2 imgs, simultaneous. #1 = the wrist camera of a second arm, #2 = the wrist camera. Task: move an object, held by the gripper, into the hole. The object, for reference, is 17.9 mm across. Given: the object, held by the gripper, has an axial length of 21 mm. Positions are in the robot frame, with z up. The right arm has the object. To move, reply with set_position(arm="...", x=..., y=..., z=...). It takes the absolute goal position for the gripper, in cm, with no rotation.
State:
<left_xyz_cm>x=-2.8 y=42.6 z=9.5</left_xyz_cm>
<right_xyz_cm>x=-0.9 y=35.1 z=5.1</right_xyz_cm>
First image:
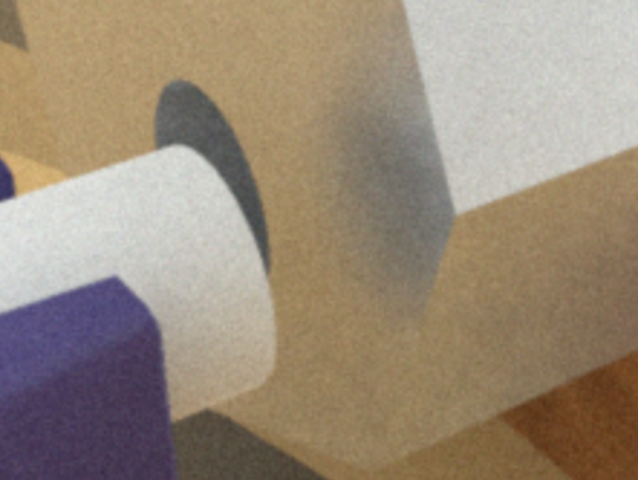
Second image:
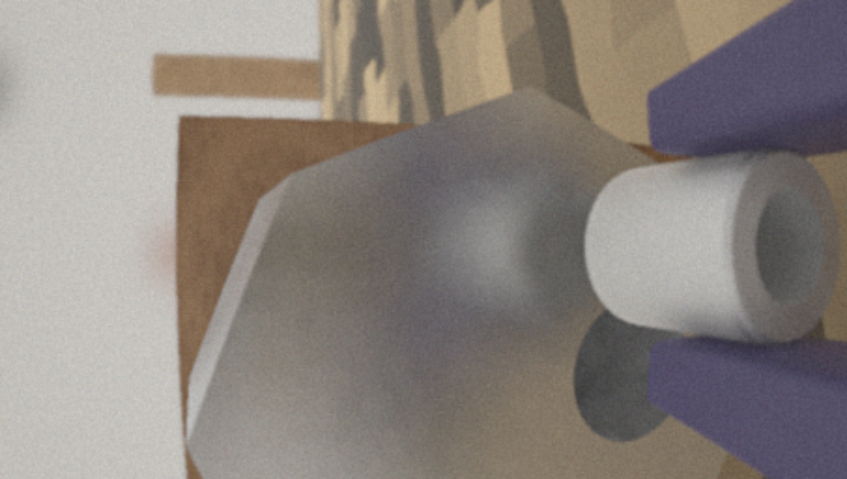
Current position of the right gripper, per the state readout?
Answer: x=-0.9 y=35.1 z=5.1
